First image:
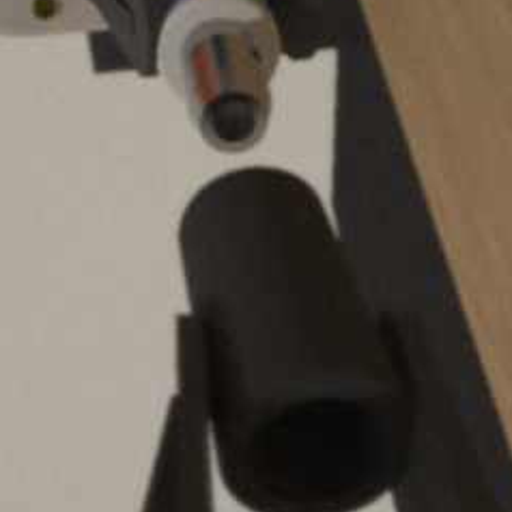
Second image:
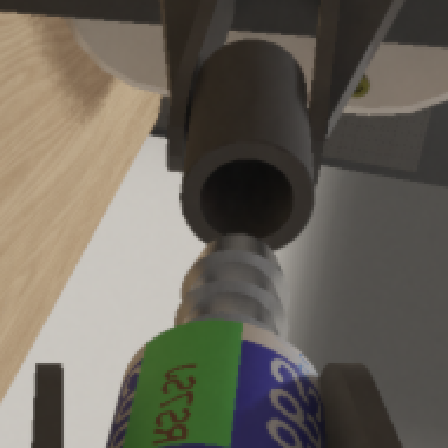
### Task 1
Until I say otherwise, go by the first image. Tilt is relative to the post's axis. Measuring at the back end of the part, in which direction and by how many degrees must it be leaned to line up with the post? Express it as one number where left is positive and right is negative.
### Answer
+2°
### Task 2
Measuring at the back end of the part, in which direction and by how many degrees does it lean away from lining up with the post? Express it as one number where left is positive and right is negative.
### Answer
-2°
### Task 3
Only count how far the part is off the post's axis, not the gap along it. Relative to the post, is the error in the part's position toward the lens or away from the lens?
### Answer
Away from the lens
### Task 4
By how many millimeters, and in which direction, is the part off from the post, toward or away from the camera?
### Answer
3 mm away from the camera
